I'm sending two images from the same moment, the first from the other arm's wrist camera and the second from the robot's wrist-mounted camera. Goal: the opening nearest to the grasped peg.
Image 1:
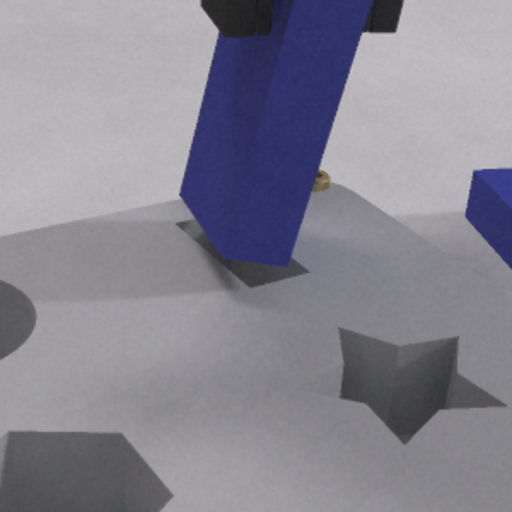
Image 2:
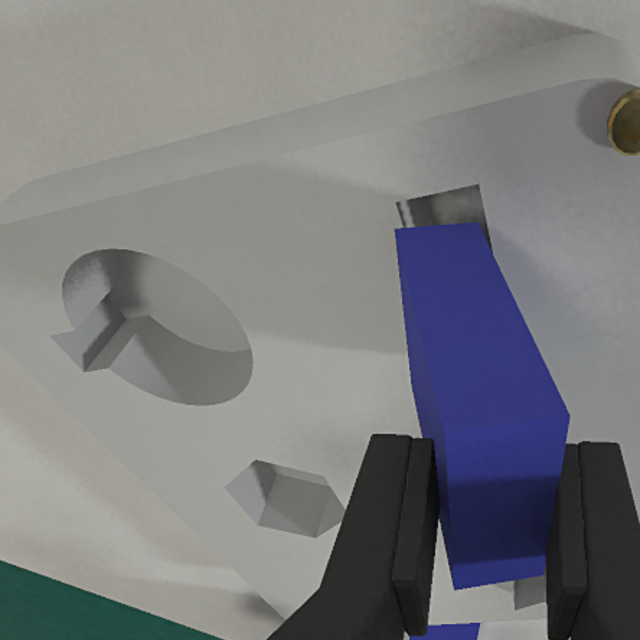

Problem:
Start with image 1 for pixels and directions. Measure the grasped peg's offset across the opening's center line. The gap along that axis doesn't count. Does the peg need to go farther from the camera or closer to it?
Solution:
Farther from the camera, by 3 mm.
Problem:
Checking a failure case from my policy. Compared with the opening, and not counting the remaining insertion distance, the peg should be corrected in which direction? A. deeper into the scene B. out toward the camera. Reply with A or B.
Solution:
A
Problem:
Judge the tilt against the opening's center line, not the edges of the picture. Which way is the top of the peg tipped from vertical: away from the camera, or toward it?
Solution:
away
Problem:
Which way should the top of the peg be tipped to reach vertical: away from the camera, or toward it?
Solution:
toward
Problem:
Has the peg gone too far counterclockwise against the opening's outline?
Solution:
No
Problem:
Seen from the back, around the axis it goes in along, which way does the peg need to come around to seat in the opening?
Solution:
Counterclockwise
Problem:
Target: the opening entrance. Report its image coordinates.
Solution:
(240, 247)
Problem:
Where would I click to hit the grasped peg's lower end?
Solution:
(231, 229)
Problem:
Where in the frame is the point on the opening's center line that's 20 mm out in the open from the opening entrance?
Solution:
(244, 134)
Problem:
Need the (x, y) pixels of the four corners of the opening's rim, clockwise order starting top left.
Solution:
(174, 223), (232, 210), (310, 272), (250, 288)
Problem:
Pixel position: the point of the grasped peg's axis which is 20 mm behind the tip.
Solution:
(263, 113)
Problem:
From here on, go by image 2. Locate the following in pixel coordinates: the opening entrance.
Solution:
(459, 282)
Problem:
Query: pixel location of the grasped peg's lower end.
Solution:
(440, 312)
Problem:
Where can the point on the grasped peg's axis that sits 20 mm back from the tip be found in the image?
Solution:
(464, 389)
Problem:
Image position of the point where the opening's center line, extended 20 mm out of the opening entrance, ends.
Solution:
(447, 359)
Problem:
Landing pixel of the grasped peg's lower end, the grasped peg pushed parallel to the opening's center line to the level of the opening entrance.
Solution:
(443, 296)
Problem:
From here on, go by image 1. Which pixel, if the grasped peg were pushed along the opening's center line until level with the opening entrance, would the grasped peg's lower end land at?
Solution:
(230, 255)
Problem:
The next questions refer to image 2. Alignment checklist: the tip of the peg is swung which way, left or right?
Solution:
left
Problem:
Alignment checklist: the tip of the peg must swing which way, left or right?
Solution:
right
